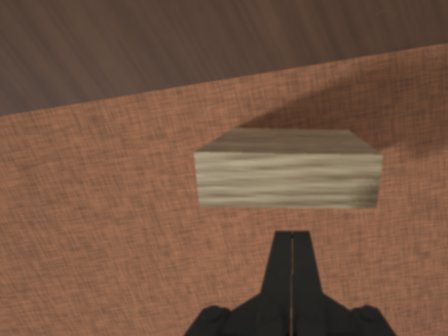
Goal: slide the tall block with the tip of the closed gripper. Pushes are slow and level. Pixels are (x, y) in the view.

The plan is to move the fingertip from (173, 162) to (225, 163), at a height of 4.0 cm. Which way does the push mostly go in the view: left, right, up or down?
right

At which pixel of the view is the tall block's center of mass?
(290, 160)

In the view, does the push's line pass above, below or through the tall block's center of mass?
Through it

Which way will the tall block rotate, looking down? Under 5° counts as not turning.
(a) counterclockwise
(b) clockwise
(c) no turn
c
